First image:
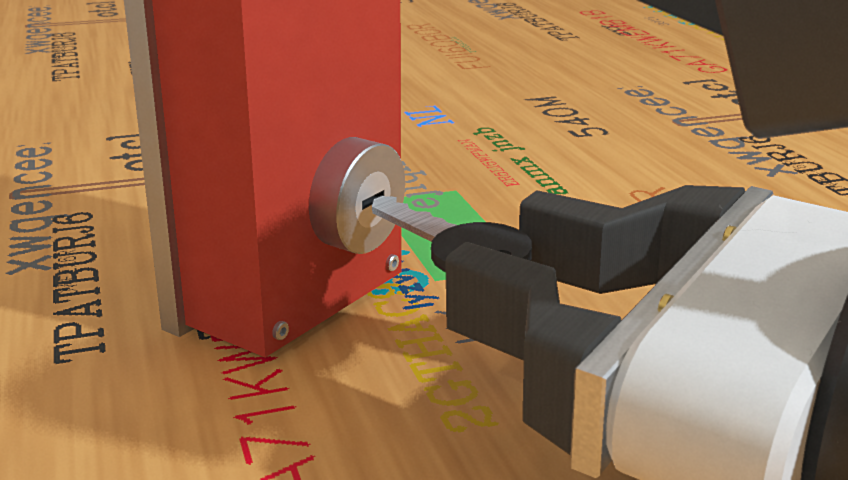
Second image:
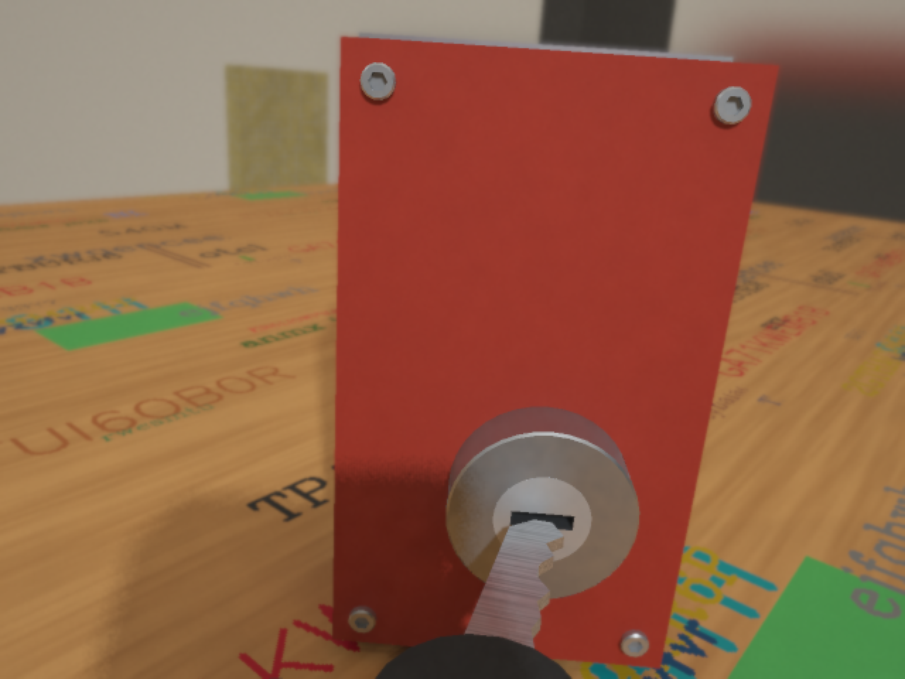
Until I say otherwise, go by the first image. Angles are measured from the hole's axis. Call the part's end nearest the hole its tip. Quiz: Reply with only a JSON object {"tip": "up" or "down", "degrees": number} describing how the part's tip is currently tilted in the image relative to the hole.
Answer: {"tip": "up", "degrees": 7}

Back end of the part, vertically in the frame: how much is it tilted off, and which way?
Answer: 7°, down

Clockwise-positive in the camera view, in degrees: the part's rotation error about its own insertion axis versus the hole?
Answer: -3°

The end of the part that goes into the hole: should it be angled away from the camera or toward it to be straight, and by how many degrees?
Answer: Toward the camera, 13°

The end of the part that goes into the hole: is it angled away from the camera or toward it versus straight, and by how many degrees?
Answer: Away from the camera, 13°

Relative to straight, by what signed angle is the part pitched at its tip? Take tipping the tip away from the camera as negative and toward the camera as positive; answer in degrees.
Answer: -13°
